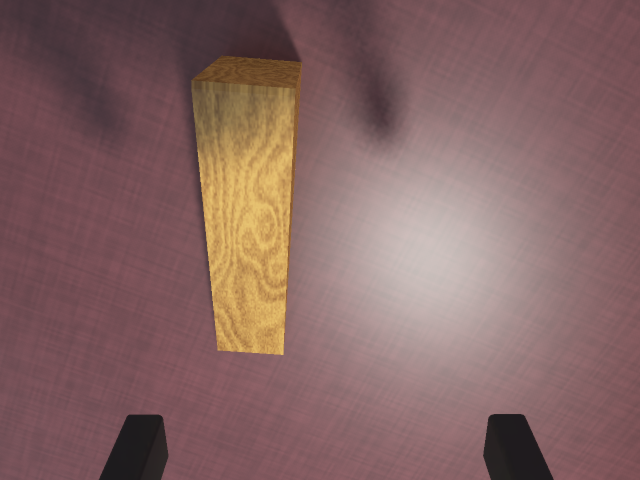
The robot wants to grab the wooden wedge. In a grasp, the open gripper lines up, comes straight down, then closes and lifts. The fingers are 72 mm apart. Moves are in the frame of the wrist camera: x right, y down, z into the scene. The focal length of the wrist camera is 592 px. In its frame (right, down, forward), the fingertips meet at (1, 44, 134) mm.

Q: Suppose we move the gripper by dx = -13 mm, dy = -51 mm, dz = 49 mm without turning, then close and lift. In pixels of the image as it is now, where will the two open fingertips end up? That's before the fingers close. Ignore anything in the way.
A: (165, 219) and (398, 218)

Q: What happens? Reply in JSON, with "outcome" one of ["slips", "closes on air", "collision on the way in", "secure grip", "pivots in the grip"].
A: {"outcome": "secure grip"}

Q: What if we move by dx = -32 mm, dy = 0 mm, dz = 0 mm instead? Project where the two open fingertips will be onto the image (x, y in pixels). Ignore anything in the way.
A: (25, 435) and (343, 435)
